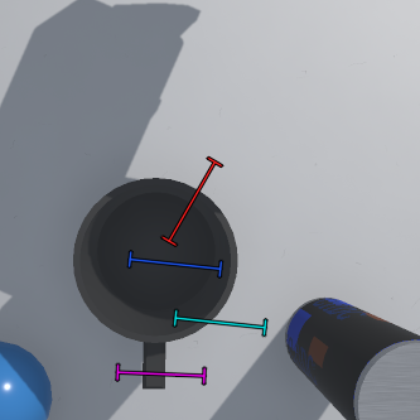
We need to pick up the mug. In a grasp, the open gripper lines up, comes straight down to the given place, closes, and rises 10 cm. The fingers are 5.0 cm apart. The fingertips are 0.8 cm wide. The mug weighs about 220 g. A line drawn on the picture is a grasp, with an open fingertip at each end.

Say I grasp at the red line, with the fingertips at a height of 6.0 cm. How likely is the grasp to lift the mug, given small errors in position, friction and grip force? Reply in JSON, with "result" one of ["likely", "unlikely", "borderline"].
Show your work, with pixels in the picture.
Open fingertips: [169, 241] and [214, 162]
Way in: clear.
The fingers overlap it by 2.3 cm from their tips.
Width at the pads: 0.3 cm
Once gripped, the pads press on it head-on.
Weight: about 220 g
Center of mass: [155, 264], 4.5 cm horizontally from the middle of where it's gripped
The pads can hold that.
Answer: {"result": "likely"}
